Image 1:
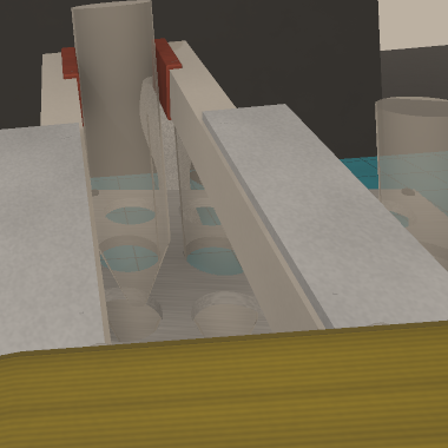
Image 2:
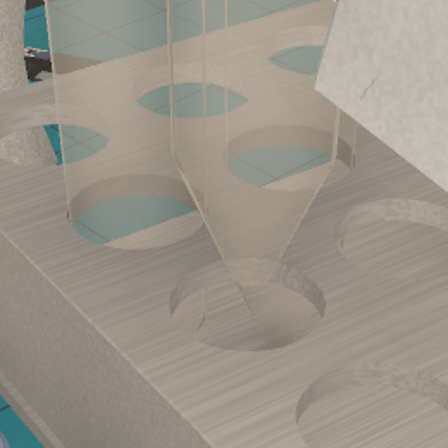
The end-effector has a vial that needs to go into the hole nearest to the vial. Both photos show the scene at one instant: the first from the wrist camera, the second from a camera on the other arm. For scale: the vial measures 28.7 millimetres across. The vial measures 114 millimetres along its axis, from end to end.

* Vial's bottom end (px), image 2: x=250, y=275
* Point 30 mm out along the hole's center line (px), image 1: x=115, y=235
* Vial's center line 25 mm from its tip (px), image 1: x=131, y=238
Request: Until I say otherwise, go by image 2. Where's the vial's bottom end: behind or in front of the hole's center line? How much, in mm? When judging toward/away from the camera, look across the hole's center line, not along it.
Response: 8 mm behind
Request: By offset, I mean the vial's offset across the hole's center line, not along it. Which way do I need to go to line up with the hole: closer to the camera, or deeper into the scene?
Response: Closer to the camera.
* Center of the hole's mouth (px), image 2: x=247, y=302
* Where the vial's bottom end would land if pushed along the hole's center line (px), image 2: x=250, y=277
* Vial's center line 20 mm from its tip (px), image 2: x=253, y=181
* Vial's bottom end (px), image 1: x=137, y=300
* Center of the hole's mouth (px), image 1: x=122, y=312
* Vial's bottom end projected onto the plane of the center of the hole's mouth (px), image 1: x=137, y=301
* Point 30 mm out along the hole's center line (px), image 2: x=250, y=154
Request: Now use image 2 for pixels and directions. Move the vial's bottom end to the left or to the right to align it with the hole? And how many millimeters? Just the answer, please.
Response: 1 mm left
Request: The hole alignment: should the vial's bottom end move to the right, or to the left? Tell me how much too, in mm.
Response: 1 mm left
